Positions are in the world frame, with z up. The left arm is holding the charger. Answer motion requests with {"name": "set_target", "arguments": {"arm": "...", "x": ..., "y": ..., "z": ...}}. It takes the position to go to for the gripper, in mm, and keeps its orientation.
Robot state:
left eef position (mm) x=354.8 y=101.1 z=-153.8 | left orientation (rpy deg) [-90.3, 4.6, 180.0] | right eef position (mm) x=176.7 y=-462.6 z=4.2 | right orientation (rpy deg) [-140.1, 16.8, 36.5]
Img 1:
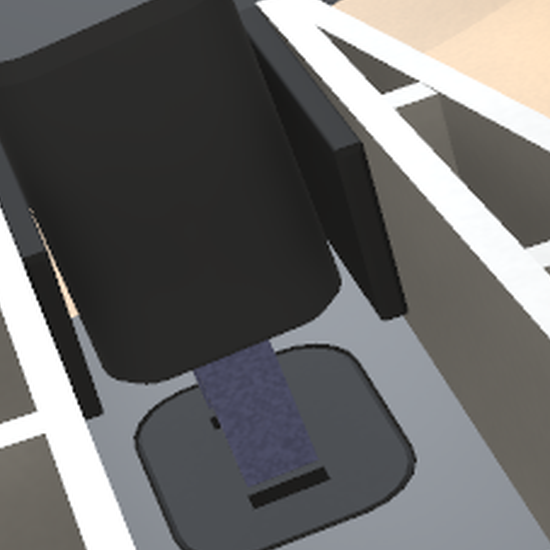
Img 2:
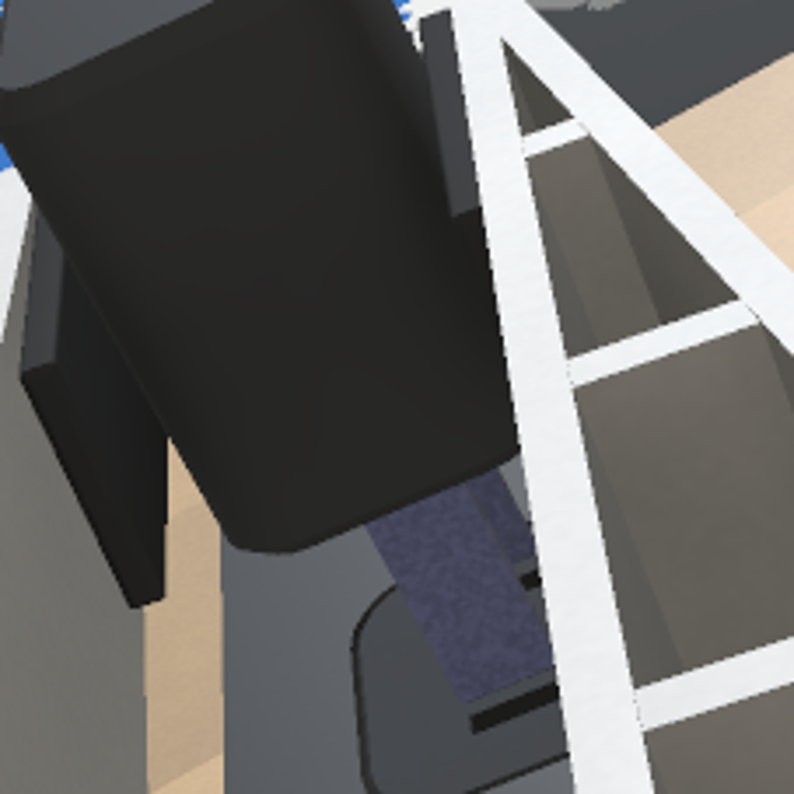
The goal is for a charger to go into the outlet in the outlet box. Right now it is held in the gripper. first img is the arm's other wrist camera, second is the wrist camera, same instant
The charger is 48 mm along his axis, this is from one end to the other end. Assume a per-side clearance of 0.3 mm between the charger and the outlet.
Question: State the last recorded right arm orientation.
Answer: [-140.1, 16.8, 36.5]
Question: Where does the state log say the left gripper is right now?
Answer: x=354.8 y=101.1 z=-153.8
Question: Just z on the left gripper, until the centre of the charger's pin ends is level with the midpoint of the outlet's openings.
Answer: {"name": "set_target", "arguments": {"arm": "left", "x": 354.8, "y": 101.1, "z": -155.4}}
